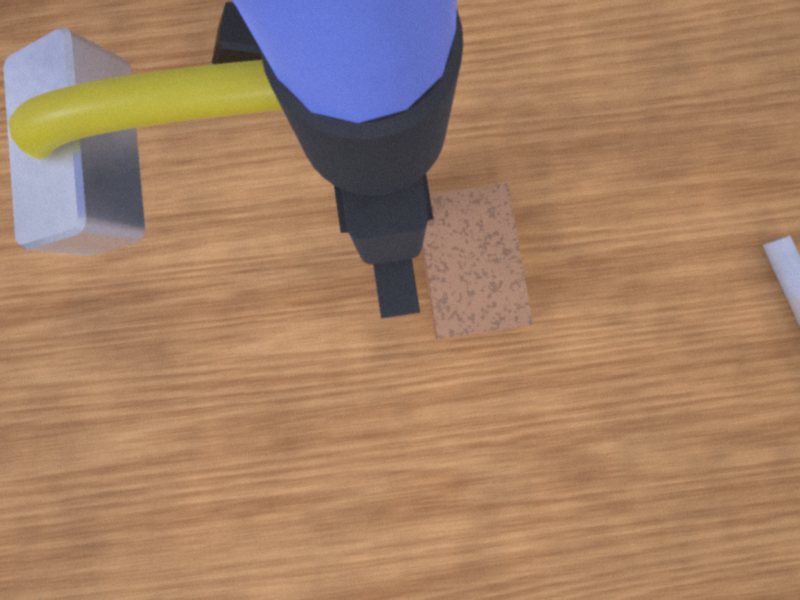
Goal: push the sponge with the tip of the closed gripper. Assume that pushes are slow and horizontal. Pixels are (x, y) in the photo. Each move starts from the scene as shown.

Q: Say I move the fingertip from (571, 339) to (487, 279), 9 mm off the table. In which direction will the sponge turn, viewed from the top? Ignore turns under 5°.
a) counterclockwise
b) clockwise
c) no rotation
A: b

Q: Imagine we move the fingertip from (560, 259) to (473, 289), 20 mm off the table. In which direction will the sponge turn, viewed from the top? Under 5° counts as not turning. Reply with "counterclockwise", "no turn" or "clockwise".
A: clockwise

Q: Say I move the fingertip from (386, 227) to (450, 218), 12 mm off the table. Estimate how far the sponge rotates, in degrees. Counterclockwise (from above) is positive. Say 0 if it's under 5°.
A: -25

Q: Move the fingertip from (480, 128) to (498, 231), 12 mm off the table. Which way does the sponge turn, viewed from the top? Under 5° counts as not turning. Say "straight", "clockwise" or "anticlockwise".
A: clockwise

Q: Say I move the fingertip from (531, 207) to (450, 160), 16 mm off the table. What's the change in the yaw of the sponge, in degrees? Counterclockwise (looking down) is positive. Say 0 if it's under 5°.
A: 23

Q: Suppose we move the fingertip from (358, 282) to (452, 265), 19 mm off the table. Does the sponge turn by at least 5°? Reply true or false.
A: false
